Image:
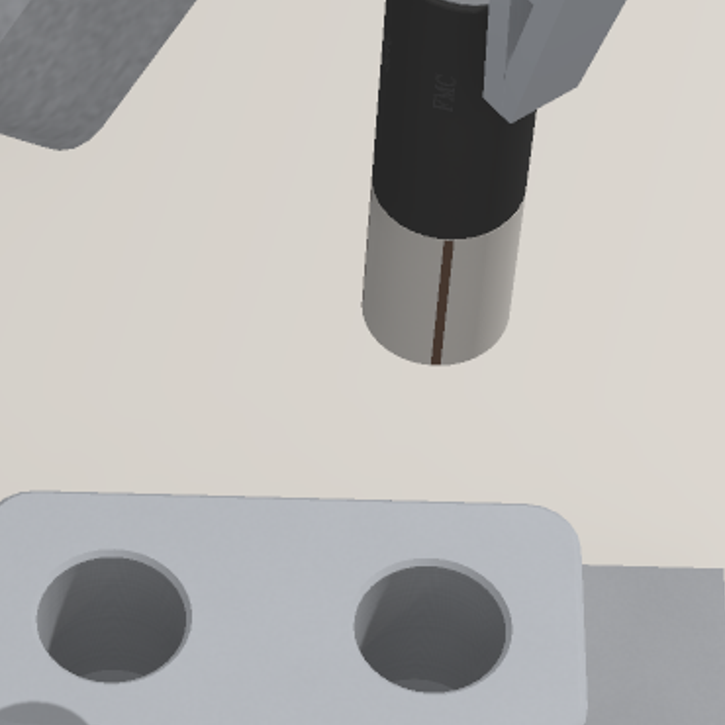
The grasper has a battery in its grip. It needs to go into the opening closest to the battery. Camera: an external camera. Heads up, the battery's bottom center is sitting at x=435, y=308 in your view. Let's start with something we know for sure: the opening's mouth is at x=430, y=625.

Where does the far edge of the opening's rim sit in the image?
x=436, y=563

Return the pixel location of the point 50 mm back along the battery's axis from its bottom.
x=463, y=40

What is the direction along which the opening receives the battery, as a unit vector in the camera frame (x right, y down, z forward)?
[0.06, 0.57, 0.82]

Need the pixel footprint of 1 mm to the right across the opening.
7.2

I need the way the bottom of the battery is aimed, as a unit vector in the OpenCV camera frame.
[0.06, 0.57, 0.82]

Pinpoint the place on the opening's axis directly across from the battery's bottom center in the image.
x=465, y=324

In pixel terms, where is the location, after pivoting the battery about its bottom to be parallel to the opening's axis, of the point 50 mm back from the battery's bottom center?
x=463, y=40

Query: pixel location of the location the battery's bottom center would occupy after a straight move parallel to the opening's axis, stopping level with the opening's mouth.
x=403, y=610

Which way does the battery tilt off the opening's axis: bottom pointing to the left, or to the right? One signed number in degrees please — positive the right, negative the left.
0

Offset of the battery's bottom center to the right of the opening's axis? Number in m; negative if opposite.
-0.0039

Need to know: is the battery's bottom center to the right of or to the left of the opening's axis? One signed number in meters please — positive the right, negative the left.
-0.0039

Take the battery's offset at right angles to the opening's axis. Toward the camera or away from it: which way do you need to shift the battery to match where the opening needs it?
Toward

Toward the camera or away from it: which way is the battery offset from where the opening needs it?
Away
